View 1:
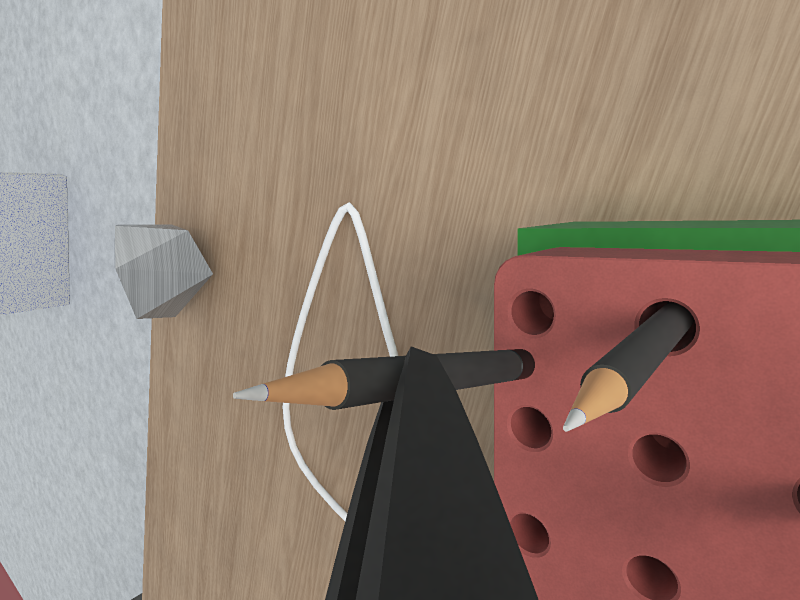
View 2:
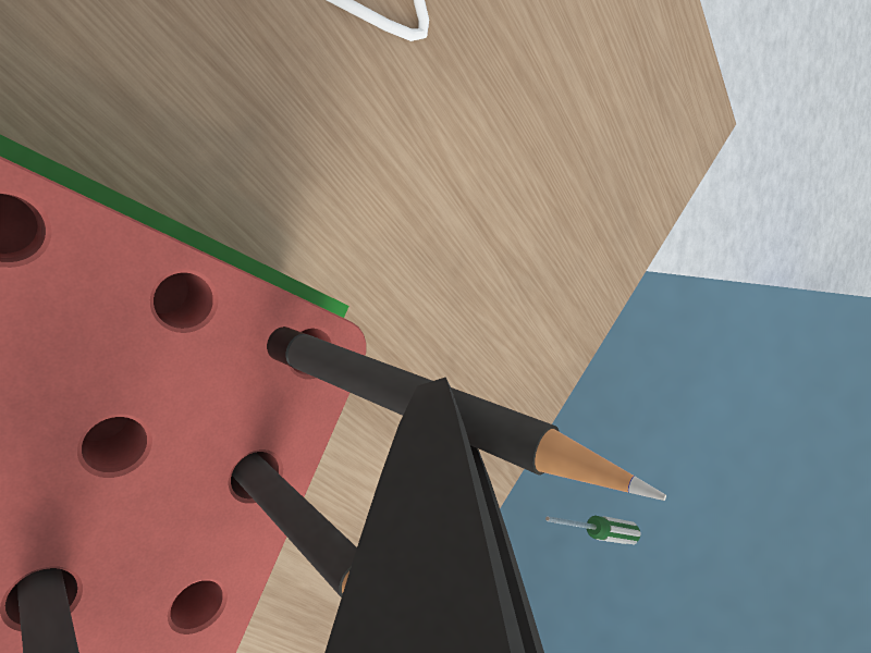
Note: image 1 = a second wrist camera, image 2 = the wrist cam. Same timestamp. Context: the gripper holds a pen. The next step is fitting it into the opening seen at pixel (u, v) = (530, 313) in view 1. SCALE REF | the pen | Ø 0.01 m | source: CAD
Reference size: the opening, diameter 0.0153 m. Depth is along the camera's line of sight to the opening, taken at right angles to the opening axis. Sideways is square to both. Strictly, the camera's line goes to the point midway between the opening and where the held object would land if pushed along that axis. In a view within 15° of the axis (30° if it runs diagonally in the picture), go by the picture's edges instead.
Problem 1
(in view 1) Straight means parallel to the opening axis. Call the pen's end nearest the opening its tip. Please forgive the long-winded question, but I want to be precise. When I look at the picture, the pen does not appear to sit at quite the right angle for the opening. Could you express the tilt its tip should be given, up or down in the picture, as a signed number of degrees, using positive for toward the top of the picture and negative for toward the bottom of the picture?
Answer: +10.9°
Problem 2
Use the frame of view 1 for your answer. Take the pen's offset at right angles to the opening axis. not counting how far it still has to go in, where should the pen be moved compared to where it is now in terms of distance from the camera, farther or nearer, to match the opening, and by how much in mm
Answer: nearer, 7.9 mm
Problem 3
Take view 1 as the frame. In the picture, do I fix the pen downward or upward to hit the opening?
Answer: Fix it upward in the picture.
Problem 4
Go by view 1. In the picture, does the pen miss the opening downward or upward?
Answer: It misses downward in the picture.
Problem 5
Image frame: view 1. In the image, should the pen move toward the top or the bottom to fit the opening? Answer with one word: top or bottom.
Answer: top
